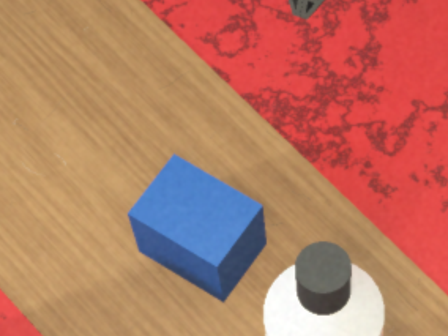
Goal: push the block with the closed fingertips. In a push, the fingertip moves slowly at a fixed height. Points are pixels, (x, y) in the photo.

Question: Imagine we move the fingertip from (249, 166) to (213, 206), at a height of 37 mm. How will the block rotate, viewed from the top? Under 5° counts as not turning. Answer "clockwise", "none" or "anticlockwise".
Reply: none
